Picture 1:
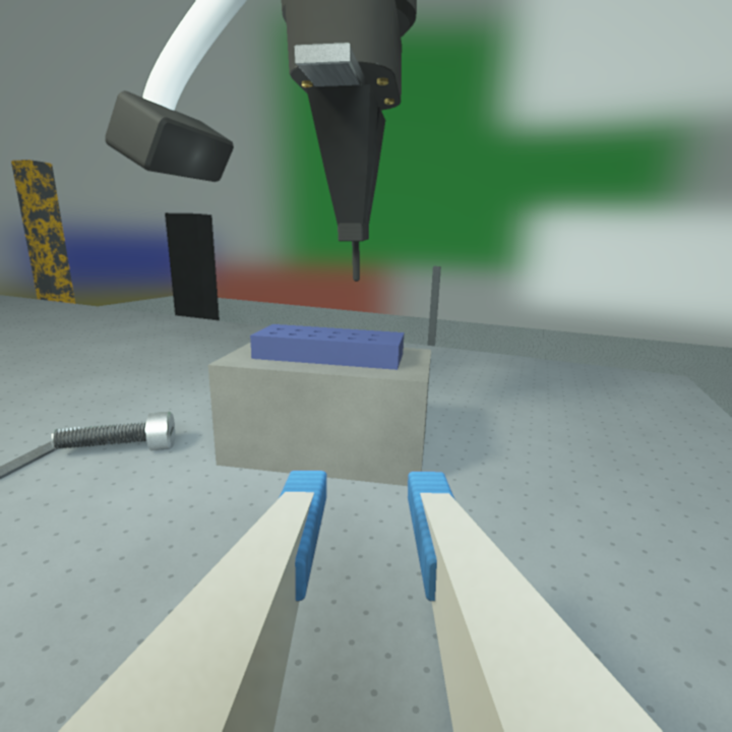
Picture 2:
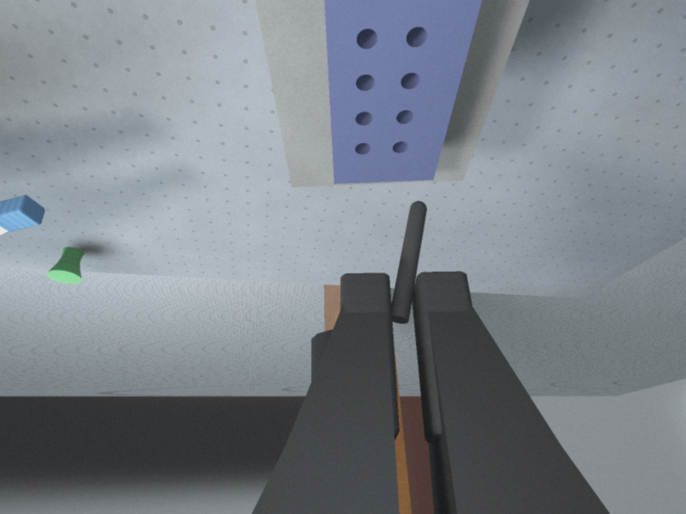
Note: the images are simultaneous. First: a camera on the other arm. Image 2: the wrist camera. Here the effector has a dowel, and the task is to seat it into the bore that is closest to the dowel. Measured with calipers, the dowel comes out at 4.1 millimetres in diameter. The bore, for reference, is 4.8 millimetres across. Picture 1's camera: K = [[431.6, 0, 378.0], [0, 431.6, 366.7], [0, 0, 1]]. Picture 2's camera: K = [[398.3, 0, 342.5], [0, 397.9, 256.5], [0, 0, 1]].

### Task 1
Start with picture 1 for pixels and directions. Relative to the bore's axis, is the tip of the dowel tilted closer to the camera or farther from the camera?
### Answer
Farther
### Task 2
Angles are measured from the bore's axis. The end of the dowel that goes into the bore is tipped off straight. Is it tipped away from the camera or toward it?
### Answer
away
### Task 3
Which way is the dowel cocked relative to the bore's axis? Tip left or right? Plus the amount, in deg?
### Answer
Right, 2.3 deg
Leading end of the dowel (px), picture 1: [356, 281]
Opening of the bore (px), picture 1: [355, 334]
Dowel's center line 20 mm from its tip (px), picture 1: [355, 245]
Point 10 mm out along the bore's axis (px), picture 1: [356, 317]
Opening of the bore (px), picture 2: [404, 117]
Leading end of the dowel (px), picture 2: [419, 202]
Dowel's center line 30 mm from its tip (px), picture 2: [399, 317]
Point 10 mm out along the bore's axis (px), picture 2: [409, 143]
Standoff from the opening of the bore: 30.2 mm
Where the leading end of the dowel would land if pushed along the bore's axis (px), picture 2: [405, 116]
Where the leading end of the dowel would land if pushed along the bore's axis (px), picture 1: [355, 334]
